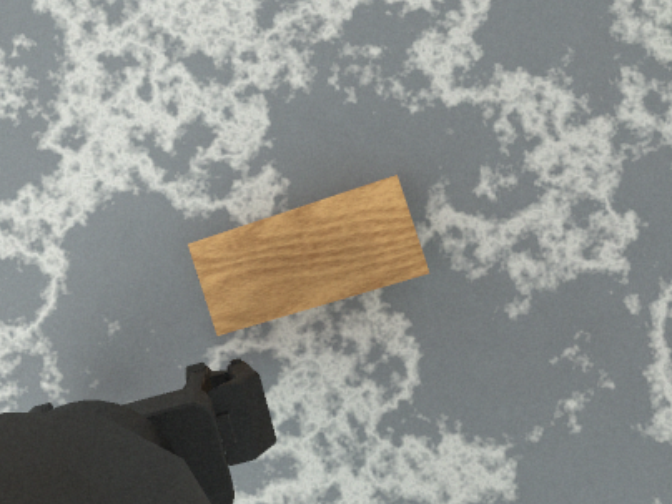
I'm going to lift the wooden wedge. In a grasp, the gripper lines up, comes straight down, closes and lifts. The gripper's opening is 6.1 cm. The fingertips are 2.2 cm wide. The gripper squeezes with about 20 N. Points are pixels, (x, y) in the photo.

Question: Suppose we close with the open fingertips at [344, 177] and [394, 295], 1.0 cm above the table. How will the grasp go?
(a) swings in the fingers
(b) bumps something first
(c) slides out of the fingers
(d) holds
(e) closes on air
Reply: d
